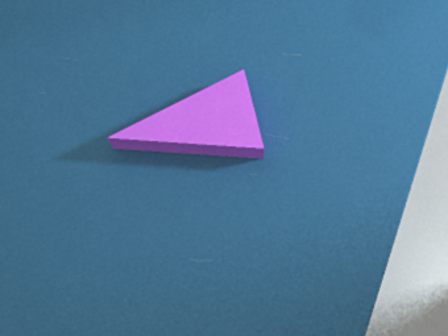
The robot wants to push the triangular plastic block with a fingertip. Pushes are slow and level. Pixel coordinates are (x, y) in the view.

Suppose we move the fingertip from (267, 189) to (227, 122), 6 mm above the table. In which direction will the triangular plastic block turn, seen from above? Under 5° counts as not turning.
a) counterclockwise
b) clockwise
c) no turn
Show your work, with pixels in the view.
In the view, it goes mostly up.
The center of mass is at (206, 123).
The push's line passes right of the center of mass.
Pushing up, right of the center of mass, turns it counterclockwise.
Answer: a
